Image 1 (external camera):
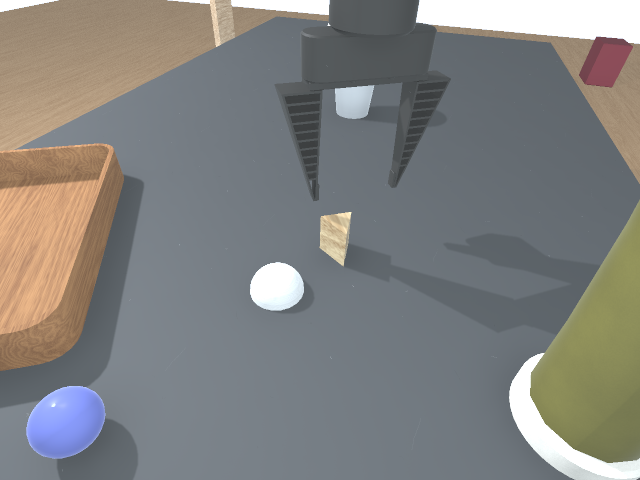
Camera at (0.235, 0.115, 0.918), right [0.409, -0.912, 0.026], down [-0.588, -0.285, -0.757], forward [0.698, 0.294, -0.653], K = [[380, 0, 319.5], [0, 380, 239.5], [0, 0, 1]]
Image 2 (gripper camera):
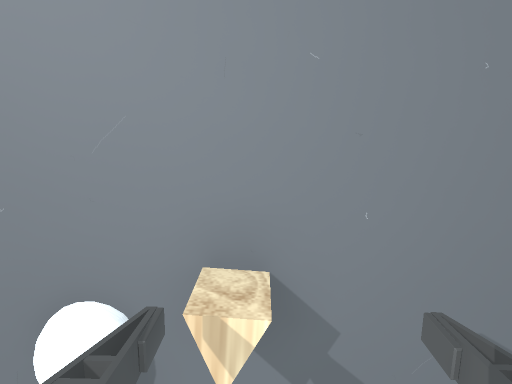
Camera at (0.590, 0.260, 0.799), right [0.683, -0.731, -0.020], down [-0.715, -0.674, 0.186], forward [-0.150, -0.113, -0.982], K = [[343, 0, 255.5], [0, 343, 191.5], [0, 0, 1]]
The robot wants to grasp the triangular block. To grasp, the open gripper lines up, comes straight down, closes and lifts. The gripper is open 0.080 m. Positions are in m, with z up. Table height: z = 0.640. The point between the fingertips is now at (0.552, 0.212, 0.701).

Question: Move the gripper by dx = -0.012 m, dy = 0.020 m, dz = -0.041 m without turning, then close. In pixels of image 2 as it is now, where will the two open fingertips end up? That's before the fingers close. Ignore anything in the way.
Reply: (138, 255) and (324, 259)

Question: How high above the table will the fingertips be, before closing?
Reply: 0.020 m

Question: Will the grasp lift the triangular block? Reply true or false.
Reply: false

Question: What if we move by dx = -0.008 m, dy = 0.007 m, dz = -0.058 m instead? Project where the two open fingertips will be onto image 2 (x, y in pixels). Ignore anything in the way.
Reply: (176, 255) and (344, 258)

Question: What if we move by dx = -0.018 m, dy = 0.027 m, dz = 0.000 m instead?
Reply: (63, 304) and (319, 309)

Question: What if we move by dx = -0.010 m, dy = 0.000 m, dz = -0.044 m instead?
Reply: (178, 280) and (359, 283)

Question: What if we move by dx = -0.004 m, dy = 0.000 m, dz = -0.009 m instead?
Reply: (164, 313) and (400, 318)
